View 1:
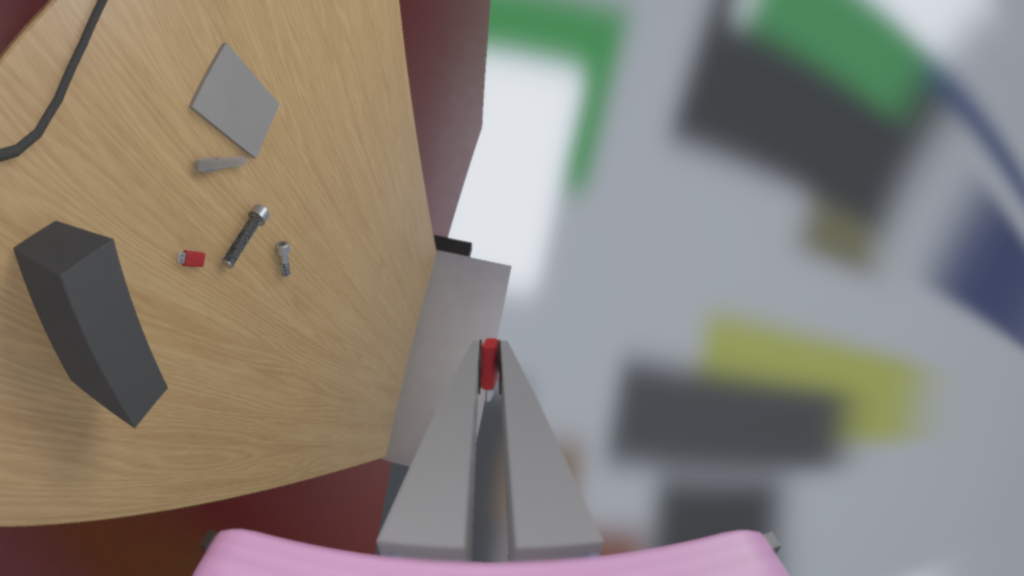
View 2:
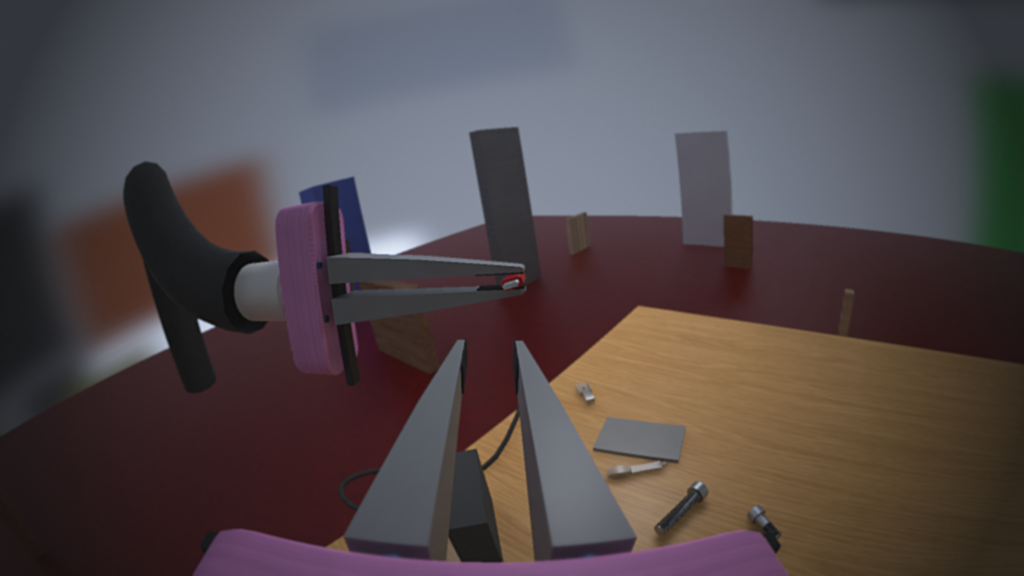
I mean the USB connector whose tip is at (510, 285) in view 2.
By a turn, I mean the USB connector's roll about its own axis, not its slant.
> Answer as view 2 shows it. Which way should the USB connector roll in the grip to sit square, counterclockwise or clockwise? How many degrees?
clockwise, 14°
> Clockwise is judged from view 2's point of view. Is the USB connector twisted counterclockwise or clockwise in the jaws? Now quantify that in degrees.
counterclockwise, 14°
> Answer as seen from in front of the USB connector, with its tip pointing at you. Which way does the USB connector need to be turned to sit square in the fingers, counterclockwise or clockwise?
clockwise
